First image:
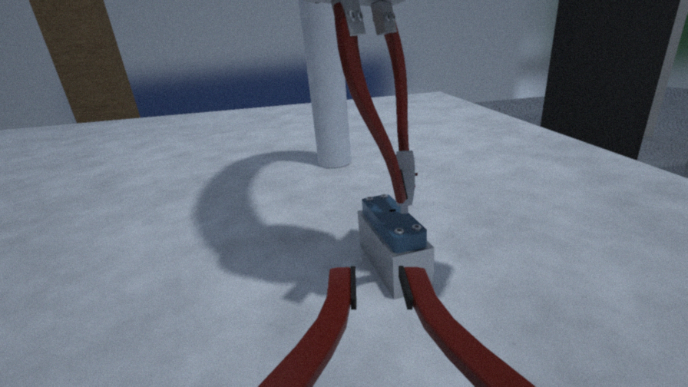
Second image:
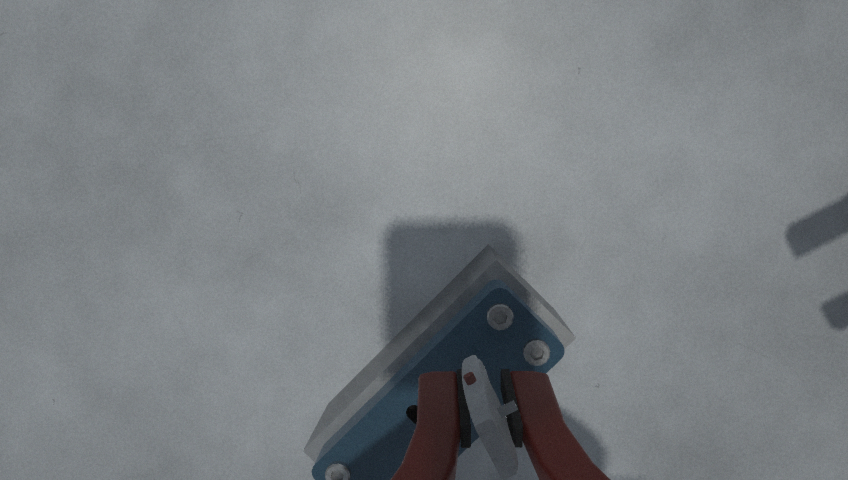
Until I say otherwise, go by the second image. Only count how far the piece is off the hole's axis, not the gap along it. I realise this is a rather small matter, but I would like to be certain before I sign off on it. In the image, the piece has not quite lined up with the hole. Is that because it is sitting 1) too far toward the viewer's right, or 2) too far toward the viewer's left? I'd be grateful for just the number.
1
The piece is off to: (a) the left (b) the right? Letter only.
b
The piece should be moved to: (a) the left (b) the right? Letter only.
a
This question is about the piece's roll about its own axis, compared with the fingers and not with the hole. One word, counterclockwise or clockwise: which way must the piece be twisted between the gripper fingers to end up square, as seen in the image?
clockwise
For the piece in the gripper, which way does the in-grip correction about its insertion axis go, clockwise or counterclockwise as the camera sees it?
clockwise
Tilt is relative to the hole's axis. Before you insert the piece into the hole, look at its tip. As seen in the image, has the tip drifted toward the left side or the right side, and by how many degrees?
The left side, 2 degrees
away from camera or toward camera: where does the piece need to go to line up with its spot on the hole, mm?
away from camera, 14.3 mm
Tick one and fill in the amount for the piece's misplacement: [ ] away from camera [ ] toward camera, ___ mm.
Toward camera, 14.3 mm
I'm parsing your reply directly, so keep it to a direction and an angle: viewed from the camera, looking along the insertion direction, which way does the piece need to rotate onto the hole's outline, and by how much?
counterclockwise 18°
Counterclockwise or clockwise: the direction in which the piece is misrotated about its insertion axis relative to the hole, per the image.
clockwise
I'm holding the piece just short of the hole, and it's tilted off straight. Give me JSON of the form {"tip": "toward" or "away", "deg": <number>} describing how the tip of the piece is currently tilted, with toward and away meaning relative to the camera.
{"tip": "away", "deg": 2}
